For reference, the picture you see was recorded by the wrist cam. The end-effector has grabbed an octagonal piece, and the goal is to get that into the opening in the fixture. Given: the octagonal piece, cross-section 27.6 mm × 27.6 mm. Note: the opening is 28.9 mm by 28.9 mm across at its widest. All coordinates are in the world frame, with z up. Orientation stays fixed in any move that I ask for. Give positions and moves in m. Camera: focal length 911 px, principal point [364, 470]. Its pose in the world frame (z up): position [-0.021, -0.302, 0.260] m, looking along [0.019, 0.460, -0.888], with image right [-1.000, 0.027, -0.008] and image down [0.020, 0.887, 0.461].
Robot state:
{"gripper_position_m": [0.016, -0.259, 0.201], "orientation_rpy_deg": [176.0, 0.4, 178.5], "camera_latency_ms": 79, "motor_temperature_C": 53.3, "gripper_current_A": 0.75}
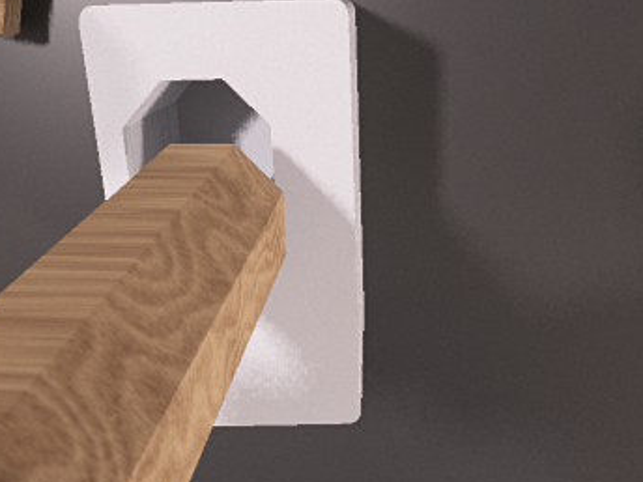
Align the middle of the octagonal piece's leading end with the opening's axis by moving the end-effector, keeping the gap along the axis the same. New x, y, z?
[0.020, -0.267, 0.201]

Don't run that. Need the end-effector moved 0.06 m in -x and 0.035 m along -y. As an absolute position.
[-0.044, -0.294, 0.201]
